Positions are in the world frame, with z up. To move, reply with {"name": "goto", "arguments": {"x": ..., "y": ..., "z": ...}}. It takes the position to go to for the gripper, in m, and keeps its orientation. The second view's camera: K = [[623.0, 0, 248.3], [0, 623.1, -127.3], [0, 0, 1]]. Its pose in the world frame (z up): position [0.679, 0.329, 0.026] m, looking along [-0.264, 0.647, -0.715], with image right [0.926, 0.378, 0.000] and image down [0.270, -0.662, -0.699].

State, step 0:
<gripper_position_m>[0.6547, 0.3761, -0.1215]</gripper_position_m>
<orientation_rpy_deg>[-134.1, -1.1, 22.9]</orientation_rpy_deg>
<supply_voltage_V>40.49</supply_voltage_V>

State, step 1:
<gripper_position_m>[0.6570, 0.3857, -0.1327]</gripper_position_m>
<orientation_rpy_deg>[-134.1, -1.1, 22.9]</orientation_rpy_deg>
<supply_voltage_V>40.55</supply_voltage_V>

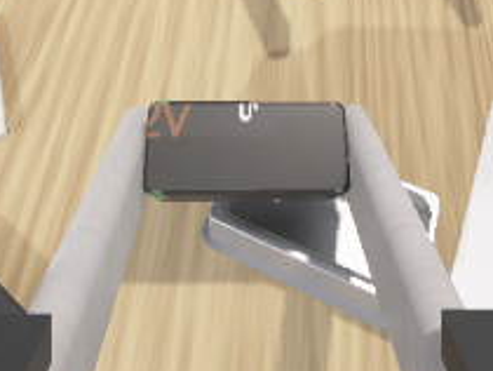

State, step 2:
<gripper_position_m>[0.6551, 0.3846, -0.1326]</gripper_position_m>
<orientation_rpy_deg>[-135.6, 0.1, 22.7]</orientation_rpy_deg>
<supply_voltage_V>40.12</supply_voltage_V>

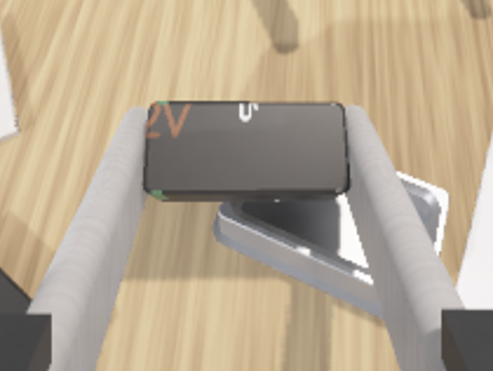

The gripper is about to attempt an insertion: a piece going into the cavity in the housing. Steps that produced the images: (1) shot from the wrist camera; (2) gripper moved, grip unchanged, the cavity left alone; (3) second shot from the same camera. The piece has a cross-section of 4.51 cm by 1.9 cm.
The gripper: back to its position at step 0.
{"name": "goto", "arguments": {"x": 0.6547, "y": 0.3761, "z": -0.1215}}

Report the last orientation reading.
[-135.6, 0.1, 22.7]
